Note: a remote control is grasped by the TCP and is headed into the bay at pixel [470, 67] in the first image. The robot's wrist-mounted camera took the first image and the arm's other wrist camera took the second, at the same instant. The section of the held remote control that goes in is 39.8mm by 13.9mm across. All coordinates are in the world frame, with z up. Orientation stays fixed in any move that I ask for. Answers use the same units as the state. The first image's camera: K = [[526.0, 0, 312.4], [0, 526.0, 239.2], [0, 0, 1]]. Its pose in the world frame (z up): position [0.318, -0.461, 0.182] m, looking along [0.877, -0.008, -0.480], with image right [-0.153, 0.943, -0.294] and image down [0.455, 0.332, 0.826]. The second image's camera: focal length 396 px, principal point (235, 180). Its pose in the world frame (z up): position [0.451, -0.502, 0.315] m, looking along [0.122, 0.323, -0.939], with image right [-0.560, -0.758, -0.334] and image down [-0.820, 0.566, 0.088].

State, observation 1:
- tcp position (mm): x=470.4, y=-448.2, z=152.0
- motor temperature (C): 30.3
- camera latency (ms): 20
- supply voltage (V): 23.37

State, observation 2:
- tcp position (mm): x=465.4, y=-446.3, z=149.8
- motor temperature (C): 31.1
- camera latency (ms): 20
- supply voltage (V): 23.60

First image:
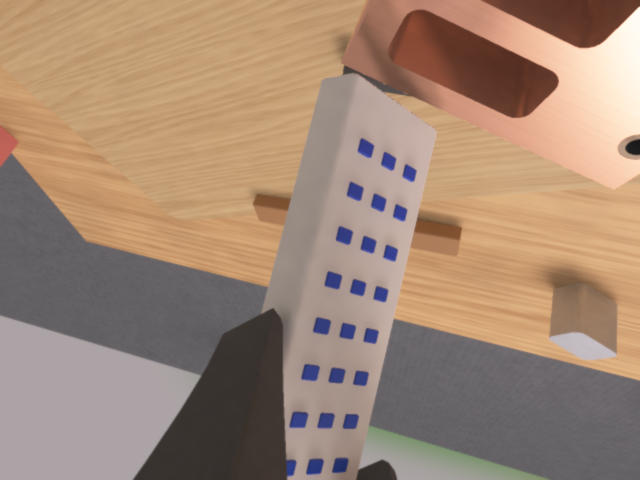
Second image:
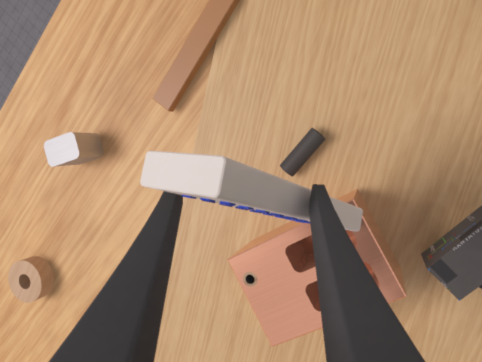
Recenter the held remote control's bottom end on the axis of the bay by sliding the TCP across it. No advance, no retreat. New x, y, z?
x=450.7, y=-427.2, z=149.8
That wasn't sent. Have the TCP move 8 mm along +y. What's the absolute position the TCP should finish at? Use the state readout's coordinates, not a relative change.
x=465.4, y=-438.3, z=149.8
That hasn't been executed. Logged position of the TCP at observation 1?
x=470.4, y=-448.2, z=152.0
